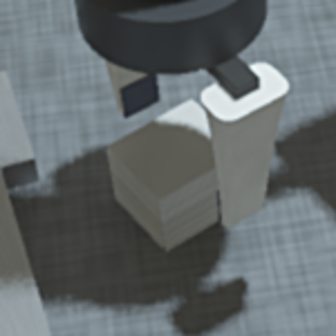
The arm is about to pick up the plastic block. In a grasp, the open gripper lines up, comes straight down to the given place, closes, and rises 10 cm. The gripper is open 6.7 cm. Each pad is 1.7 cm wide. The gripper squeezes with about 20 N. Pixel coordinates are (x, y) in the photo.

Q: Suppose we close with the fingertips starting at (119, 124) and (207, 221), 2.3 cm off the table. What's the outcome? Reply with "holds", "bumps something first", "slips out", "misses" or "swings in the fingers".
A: holds
